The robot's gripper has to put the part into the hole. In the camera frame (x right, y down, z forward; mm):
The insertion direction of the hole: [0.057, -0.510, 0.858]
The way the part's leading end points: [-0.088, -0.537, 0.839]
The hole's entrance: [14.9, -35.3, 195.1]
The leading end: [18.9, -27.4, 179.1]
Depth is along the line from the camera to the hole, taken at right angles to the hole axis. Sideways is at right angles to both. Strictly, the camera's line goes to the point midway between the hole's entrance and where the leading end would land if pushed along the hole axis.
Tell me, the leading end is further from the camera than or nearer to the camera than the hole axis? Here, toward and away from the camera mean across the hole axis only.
Nearer
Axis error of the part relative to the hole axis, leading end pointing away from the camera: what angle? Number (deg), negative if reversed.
-3
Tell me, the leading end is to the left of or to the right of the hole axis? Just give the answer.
Right
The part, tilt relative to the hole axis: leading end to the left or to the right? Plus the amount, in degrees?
8 degrees left
